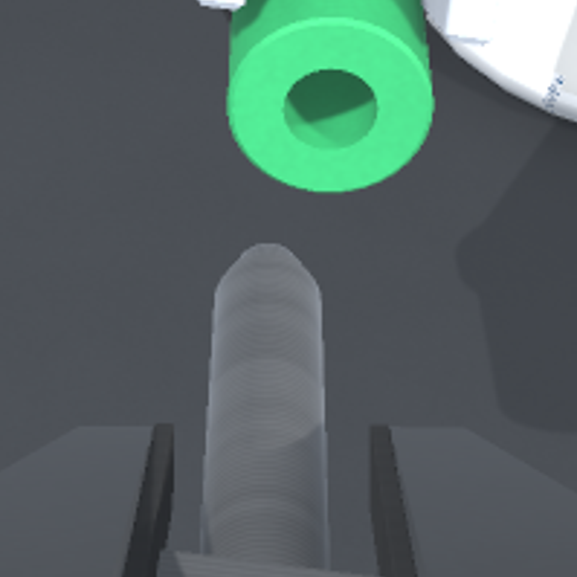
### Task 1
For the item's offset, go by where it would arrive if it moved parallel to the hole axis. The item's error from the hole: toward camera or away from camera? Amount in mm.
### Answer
Toward camera, 1.0 mm.
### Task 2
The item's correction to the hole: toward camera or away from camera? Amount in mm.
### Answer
Away from camera, 1.0 mm.
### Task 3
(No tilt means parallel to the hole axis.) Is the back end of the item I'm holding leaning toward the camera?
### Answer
Yes.
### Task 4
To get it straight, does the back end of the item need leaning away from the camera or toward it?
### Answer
Away from the camera
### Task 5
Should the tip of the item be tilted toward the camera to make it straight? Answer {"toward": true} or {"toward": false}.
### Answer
{"toward": true}
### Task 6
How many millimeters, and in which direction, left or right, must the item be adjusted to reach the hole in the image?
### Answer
4.6 mm, right
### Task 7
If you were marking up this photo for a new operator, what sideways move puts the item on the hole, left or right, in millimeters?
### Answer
Right, 4.6 mm
